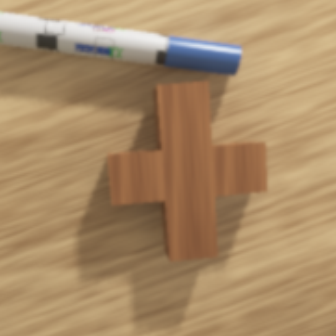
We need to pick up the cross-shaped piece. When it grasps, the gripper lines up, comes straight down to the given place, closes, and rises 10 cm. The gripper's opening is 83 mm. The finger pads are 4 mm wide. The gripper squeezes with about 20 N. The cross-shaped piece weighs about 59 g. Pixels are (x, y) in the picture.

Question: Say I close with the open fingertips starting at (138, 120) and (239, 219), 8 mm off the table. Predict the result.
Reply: It's held firmly, and lifts cleanly.
